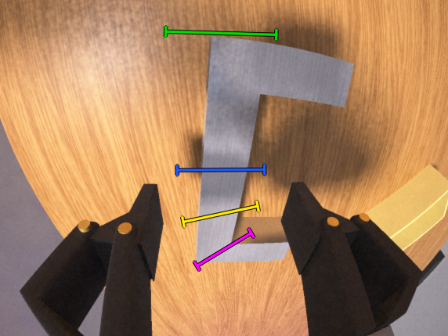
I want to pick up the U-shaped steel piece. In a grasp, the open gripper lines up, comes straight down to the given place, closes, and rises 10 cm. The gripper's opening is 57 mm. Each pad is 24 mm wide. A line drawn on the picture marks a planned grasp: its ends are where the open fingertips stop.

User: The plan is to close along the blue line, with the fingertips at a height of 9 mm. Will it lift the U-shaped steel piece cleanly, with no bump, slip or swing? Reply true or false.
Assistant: true
